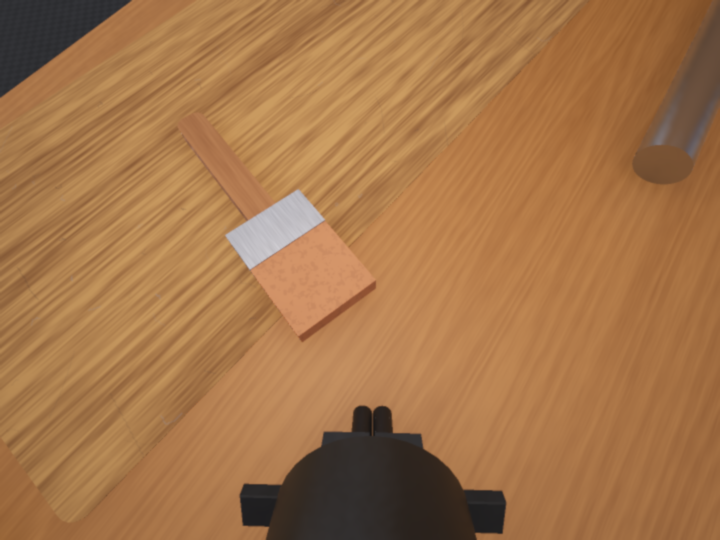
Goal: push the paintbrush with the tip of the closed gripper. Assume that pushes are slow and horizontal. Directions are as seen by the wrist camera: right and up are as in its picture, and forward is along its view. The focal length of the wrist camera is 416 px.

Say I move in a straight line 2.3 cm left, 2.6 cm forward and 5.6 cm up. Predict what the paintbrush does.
It slides along with almost no turn.
